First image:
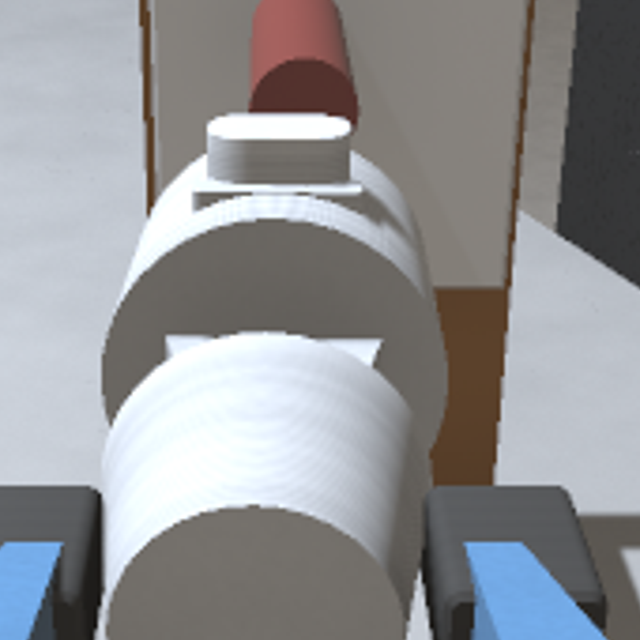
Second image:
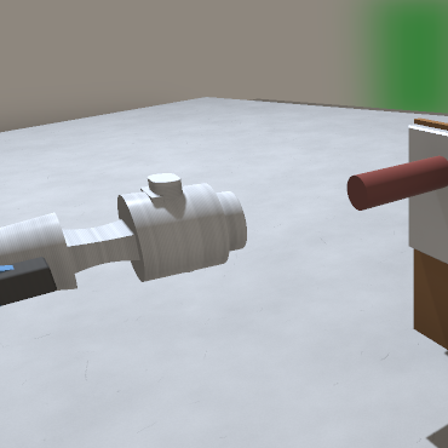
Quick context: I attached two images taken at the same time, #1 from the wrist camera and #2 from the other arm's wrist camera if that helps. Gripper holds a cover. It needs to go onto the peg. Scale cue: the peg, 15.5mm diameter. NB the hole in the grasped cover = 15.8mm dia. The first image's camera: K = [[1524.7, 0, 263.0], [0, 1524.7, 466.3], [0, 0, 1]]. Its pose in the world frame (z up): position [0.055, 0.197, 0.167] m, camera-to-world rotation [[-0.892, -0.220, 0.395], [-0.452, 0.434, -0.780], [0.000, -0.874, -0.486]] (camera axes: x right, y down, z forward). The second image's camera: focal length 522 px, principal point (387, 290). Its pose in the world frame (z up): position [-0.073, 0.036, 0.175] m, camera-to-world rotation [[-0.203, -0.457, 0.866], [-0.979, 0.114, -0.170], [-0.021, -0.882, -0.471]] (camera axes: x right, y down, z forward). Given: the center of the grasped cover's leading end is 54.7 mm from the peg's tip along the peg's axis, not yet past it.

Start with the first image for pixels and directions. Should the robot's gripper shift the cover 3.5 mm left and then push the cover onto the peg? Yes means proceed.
No. That move goes the wrong way. Swing the cover's rear end 3 degrees away from the camera, pivoting on its leading end. Move the cover 3.5 mm right. Then push it straight on.
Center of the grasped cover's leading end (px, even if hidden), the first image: (283, 252)
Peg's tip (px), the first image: (304, 113)
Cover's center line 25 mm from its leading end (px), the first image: (277, 334)
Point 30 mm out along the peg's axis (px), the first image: (309, 181)
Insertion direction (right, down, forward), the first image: [0.00, -0.49, 0.87]
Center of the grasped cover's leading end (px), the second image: (235, 220)
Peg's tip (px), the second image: (357, 193)
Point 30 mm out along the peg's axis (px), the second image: (296, 208)
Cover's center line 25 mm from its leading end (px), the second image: (168, 232)
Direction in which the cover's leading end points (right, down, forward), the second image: [0.80, -0.25, 0.54]
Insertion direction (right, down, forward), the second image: [0.78, -0.31, 0.54]
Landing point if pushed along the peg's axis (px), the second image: (352, 191)
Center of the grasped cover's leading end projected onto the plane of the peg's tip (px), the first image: (279, 111)
